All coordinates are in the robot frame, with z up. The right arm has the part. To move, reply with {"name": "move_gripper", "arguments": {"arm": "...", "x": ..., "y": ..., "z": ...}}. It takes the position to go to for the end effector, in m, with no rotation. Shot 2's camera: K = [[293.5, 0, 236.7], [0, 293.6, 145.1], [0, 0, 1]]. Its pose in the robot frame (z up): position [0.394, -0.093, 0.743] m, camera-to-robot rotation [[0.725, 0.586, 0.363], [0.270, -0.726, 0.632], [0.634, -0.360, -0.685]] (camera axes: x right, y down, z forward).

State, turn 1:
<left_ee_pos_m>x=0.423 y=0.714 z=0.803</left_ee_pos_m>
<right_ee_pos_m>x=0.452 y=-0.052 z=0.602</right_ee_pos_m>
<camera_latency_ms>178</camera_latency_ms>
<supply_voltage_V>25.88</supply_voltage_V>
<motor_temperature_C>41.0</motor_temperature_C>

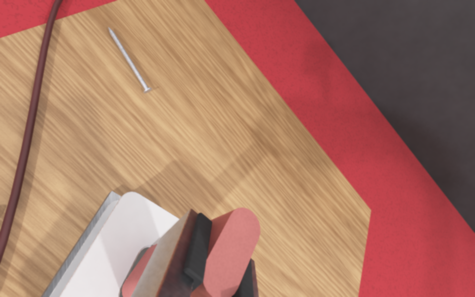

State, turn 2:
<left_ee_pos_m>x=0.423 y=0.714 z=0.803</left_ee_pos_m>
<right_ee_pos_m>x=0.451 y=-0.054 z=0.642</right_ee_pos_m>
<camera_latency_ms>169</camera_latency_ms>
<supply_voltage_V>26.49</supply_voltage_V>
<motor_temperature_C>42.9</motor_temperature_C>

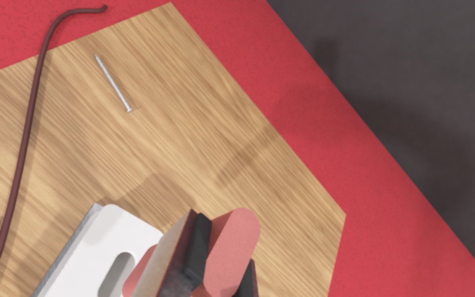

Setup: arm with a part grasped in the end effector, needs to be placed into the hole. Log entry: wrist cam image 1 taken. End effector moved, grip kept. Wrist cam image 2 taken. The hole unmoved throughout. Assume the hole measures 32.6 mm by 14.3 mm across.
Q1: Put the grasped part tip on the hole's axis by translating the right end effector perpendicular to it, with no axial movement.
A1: {"name": "move_gripper", "arguments": {"arm": "right", "x": 0.451, "y": -0.054, "z": 0.642}}

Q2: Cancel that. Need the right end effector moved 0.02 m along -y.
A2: {"name": "move_gripper", "arguments": {"arm": "right", "x": 0.451, "y": -0.074, "z": 0.642}}
